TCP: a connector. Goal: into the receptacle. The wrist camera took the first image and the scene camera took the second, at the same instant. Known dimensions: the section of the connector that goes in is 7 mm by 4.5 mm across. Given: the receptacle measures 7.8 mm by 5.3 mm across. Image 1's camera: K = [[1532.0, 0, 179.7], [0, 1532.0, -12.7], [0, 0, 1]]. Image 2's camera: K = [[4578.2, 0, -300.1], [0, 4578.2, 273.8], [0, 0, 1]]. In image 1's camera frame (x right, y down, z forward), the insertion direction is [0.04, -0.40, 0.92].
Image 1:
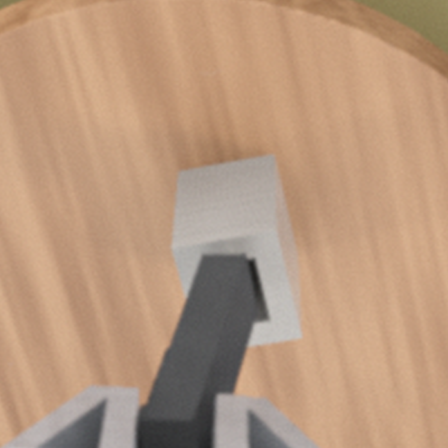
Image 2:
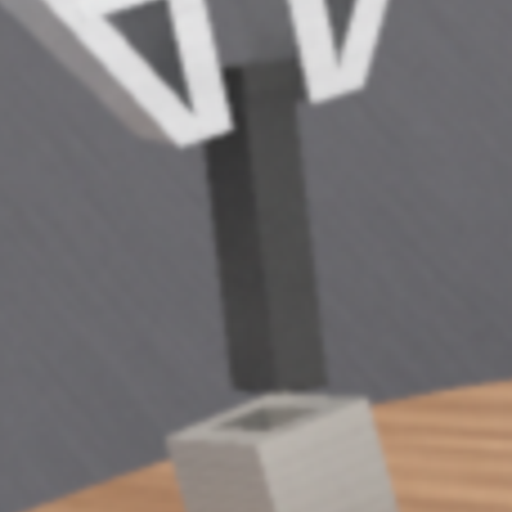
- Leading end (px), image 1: (230, 281)
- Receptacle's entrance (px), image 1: (237, 293)
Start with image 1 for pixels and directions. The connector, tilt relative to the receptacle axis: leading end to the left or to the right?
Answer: Right
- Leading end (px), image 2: (279, 388)
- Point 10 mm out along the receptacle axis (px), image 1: (236, 354)
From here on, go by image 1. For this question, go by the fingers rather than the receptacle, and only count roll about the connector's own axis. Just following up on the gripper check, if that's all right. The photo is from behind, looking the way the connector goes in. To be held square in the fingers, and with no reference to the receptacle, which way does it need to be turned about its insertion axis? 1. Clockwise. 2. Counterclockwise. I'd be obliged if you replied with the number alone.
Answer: 1
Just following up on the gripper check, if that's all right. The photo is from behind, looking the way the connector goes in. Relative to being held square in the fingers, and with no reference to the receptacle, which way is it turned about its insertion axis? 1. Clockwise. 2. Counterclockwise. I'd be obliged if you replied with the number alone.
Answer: 2
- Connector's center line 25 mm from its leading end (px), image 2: (243, 70)
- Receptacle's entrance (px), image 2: (265, 418)
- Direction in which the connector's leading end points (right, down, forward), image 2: [0.12, 0.99, 0.07]
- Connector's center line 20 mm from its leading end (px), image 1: (186, 416)
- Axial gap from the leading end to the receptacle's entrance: 0.26 cm
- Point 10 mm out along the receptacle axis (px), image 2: (231, 298)
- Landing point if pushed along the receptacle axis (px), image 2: (288, 420)
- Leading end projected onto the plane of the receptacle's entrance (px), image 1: (230, 267)
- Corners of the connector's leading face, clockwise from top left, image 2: (231, 391), (281, 382), (327, 386), (278, 395)
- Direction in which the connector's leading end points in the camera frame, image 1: [0.22, -0.43, 0.88]
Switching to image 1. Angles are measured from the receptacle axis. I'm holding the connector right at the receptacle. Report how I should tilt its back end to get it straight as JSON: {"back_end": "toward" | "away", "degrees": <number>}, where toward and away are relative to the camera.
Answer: {"back_end": "toward", "degrees": 2}
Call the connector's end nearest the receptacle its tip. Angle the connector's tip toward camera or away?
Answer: away
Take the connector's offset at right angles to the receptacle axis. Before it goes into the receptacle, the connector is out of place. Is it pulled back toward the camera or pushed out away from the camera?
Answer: Pulled back
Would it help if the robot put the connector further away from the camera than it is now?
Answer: Yes
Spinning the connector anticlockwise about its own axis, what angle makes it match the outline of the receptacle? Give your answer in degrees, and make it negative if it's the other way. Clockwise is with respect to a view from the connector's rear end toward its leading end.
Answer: 3
